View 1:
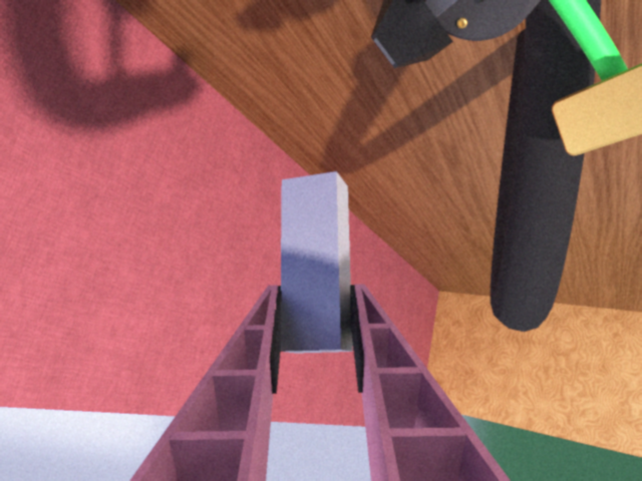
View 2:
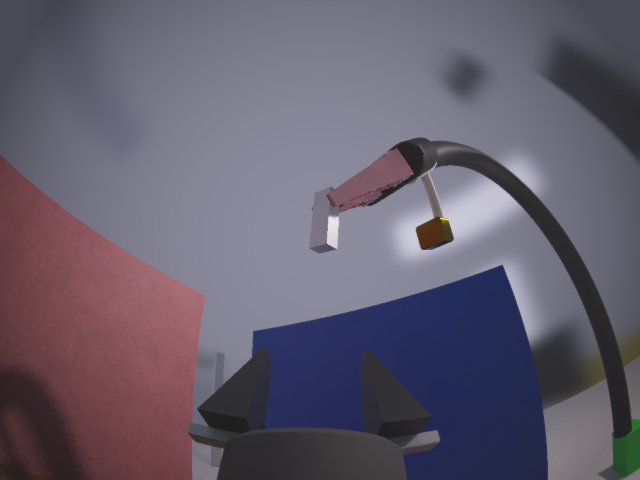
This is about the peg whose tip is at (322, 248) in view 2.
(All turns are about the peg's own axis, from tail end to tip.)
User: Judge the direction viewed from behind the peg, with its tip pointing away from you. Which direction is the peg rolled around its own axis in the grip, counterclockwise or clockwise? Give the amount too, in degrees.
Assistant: 19° counterclockwise
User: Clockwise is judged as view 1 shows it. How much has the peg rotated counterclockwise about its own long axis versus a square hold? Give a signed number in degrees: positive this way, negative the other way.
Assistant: 19
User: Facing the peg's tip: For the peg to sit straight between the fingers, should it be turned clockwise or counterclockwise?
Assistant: counterclockwise
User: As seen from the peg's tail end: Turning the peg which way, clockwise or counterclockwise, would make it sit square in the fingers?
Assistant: clockwise
